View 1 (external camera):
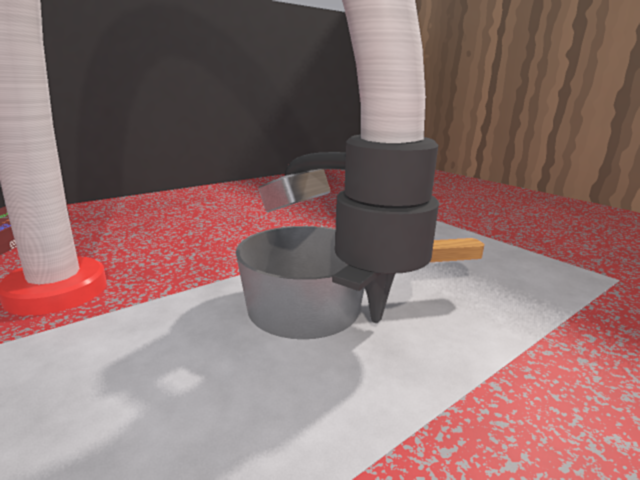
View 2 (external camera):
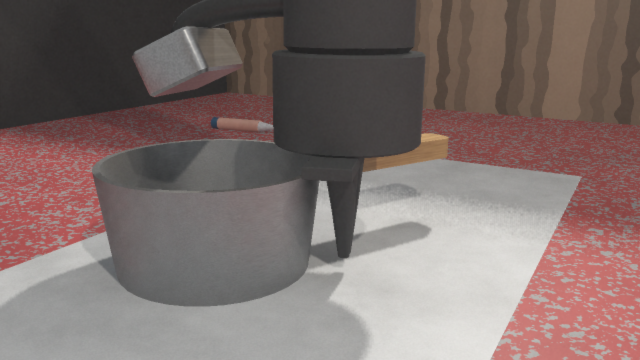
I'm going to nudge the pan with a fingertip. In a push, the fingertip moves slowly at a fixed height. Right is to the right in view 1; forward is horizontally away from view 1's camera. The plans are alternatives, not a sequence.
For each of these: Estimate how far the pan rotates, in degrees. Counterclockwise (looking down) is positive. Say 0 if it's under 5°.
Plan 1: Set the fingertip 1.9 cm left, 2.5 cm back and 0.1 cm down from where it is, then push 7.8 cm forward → 40
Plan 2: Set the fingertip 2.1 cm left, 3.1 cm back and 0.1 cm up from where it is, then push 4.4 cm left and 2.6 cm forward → -17
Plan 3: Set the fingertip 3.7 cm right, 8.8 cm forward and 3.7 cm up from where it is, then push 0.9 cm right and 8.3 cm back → -35
